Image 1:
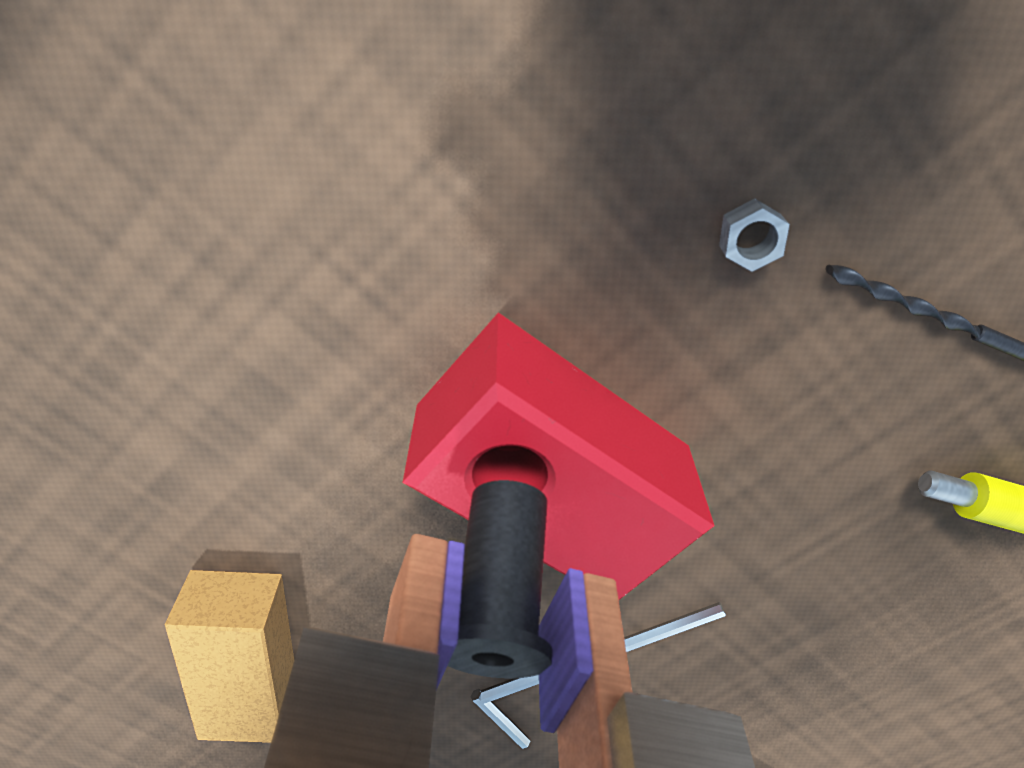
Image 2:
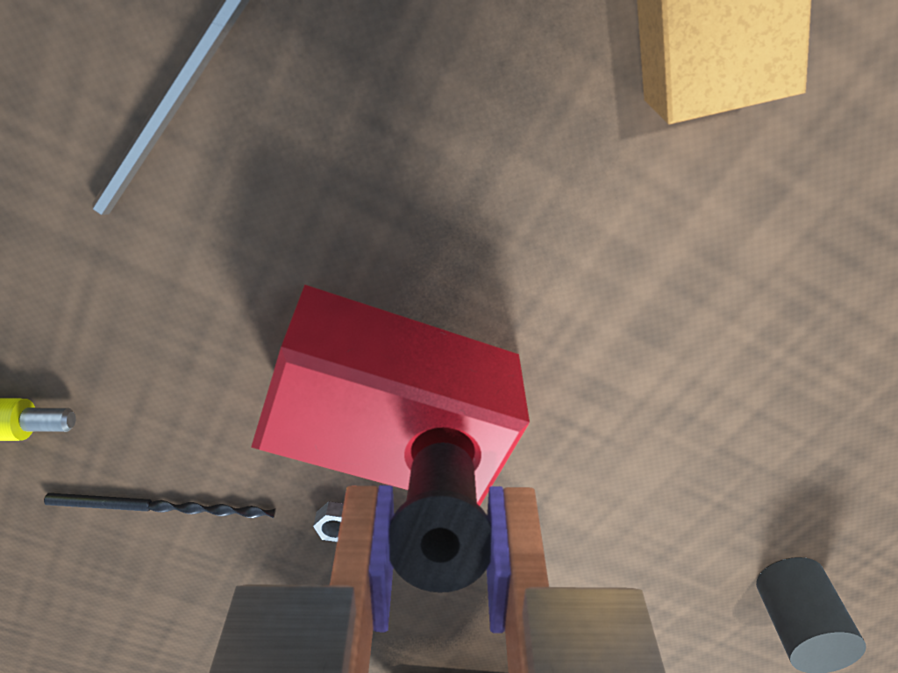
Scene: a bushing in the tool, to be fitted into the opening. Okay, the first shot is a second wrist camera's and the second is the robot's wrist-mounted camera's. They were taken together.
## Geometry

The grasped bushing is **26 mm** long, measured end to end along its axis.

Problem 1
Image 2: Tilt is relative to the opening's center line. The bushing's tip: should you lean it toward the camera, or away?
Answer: toward
